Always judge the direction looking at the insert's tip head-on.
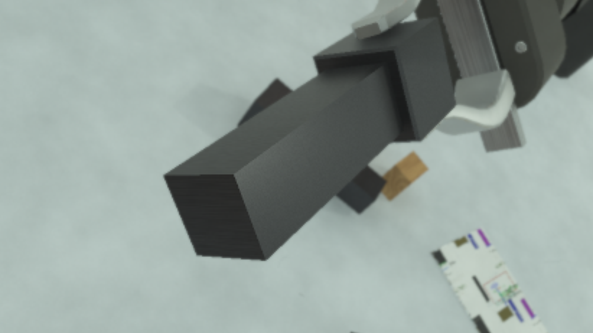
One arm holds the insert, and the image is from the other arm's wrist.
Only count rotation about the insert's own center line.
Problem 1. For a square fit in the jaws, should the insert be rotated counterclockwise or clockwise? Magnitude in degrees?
Counterclockwise, 7°

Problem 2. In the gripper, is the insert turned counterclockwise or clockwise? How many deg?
Clockwise, 7°
